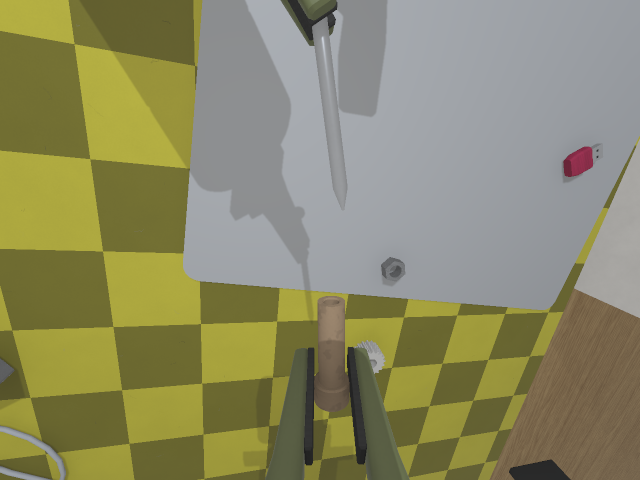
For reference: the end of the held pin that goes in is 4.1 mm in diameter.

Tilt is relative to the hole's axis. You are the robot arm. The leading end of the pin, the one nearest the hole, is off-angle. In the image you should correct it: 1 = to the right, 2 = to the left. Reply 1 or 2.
2
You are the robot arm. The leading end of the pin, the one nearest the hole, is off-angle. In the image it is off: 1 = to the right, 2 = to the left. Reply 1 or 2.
1
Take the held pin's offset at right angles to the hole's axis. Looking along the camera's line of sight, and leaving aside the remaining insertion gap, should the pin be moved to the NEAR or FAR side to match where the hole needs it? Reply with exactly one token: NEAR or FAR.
NEAR
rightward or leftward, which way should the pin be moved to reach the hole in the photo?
leftward
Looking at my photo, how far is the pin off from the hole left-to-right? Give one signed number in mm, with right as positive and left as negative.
+3.4 mm
